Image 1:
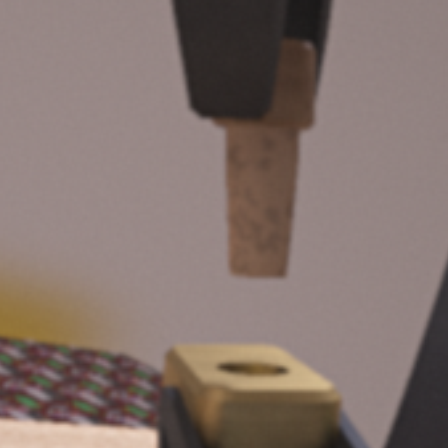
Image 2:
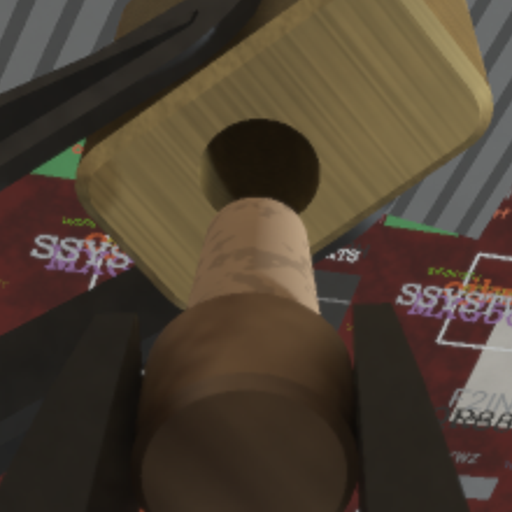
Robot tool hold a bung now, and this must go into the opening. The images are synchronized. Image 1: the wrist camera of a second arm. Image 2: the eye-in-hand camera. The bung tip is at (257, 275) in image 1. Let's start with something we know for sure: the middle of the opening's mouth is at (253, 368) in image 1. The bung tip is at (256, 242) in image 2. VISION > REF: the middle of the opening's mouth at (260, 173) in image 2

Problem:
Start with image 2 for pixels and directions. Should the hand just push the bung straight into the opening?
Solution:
Yes. It's lined up and straight, so guide it straight in.
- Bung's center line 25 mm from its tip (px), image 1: (262, 134)
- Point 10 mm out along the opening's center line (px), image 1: (256, 313)
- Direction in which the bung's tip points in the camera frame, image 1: [-0.02, 0.99, 0.15]
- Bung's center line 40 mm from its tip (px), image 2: (245, 468)
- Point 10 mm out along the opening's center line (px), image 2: (258, 213)
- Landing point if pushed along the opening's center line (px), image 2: (260, 173)
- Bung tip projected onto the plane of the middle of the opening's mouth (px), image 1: (253, 368)
